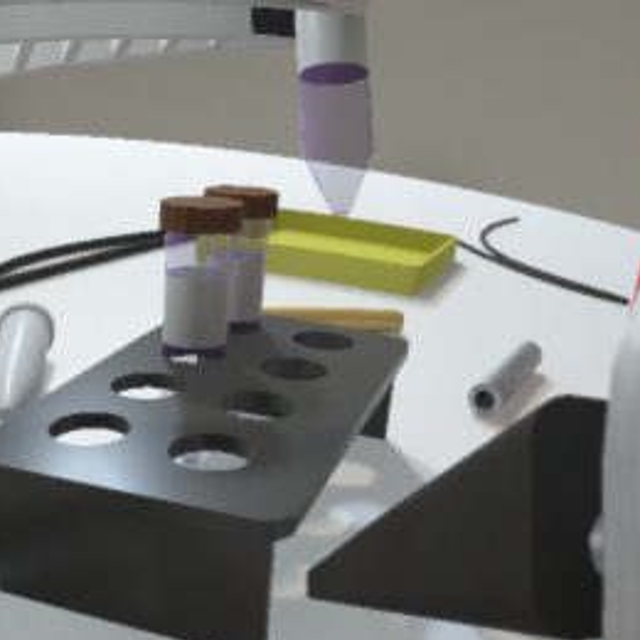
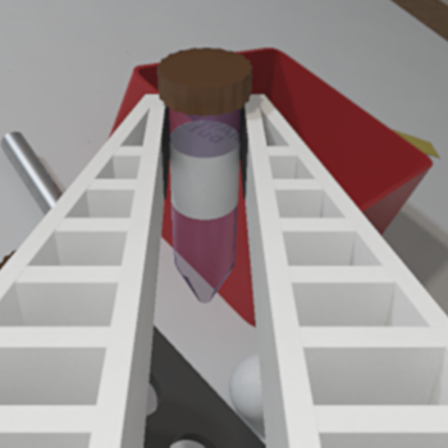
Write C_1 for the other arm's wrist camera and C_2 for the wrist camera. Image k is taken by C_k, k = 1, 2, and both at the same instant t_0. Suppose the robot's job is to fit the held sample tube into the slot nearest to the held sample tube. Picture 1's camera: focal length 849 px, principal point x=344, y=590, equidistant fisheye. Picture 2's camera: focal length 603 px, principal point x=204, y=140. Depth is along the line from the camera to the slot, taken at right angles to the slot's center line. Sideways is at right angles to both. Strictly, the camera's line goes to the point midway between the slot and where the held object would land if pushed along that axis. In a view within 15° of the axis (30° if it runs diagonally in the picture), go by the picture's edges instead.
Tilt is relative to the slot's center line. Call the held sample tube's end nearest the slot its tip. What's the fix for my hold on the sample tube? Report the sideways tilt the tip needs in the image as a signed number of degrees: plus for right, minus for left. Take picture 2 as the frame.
-20°

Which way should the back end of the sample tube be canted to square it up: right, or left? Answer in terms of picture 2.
It should be canted right.

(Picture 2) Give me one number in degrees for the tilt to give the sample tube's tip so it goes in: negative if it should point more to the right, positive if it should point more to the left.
+20°

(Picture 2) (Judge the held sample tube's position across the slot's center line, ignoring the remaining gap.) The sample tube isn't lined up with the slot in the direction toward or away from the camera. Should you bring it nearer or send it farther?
Nearer

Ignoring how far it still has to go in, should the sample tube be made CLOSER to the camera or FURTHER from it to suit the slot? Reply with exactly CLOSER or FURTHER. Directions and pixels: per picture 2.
CLOSER

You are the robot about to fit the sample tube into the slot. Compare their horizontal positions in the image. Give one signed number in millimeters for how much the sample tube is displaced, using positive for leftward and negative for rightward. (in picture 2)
-5.2 mm
